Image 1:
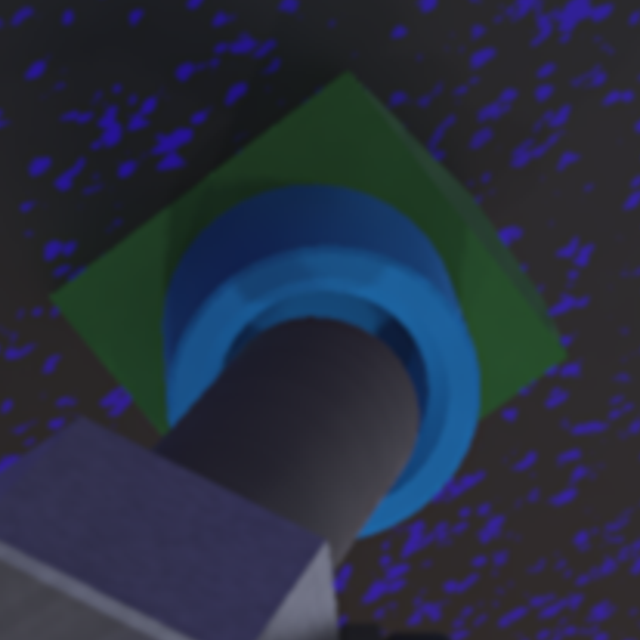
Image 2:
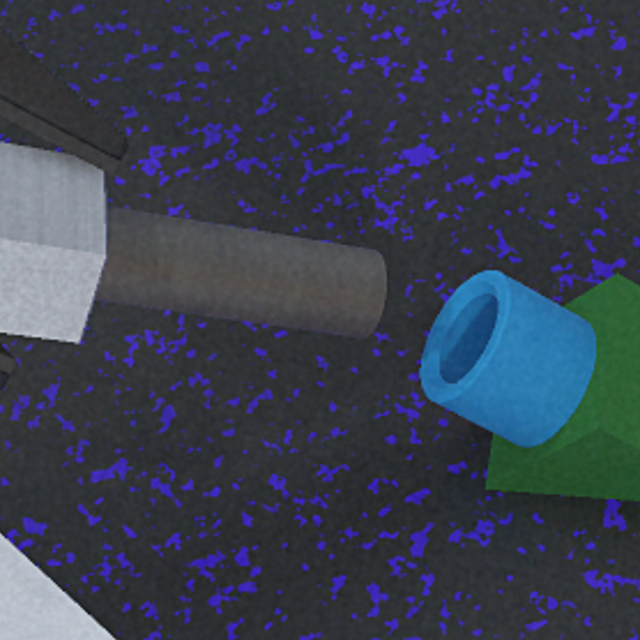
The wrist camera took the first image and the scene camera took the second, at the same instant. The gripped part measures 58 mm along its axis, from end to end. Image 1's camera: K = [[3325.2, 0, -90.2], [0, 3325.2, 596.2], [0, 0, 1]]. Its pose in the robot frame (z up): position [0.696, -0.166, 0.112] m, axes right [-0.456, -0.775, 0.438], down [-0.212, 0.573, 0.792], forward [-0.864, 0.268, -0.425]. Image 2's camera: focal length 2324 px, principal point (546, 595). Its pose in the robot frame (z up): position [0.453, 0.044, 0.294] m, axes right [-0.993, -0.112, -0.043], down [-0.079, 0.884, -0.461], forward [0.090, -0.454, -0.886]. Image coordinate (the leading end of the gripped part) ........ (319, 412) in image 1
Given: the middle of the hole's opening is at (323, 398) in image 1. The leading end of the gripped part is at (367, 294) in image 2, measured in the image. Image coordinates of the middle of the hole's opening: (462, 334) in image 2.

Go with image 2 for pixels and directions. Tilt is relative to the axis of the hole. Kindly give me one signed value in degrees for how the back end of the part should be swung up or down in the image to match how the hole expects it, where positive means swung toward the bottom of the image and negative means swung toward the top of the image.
-18°
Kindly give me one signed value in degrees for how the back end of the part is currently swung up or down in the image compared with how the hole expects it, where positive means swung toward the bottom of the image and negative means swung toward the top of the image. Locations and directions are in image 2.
+18°
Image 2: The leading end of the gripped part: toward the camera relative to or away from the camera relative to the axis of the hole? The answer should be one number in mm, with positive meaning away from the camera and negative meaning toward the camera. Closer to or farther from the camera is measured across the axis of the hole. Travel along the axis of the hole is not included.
+3.7
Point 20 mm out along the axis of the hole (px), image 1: (345, 502)
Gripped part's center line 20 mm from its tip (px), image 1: (232, 523)
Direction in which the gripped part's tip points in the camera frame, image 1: [0.35, -0.36, 0.86]
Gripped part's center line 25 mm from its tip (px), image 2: (198, 267)
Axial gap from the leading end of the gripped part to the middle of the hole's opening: 14.1 mm
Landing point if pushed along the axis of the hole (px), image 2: (448, 337)
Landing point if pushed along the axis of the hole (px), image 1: (305, 344)
